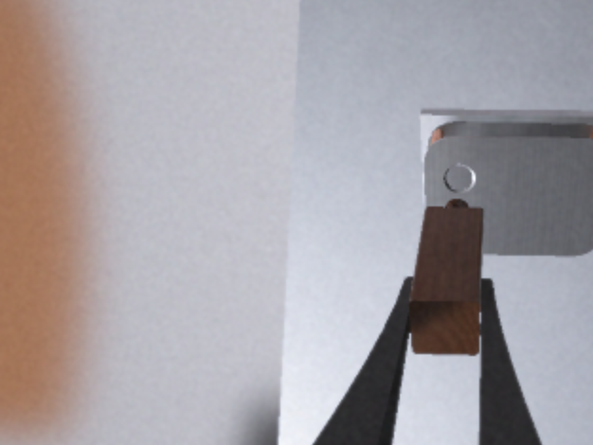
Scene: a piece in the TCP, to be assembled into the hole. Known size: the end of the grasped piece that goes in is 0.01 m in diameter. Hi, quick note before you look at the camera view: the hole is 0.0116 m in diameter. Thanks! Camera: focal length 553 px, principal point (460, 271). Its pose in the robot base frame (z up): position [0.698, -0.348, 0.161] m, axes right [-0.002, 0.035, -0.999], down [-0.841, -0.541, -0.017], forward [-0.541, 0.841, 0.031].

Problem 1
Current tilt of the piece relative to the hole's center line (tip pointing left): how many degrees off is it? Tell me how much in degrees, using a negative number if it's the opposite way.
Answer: -0.3
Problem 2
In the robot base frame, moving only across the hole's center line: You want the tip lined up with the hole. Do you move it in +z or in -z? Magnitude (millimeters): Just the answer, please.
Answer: 0 mm
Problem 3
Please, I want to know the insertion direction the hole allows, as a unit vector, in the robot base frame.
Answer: [0.02, 1.00, 0.00]
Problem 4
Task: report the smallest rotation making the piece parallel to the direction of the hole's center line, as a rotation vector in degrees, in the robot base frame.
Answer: [0, 0, 0]
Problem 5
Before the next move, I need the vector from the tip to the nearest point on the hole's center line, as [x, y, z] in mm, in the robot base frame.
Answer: [0.7, 0.0, 0.0]
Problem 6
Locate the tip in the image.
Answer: (456, 209)
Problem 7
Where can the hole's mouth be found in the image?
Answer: (459, 178)
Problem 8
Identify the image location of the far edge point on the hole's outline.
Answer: (458, 191)
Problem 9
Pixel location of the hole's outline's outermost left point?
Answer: (446, 177)
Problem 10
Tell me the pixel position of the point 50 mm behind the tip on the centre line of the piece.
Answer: (449, 282)
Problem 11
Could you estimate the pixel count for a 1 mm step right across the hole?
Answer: 2.3
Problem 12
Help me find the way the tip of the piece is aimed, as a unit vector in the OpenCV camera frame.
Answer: [0.04, -0.56, 0.83]
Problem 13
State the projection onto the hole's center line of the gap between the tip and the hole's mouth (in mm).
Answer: 27 mm
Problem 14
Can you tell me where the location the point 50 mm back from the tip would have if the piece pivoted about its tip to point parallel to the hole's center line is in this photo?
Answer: (450, 282)
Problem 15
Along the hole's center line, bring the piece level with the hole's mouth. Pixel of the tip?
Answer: (459, 180)
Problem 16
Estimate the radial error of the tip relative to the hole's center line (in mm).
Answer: 1 mm
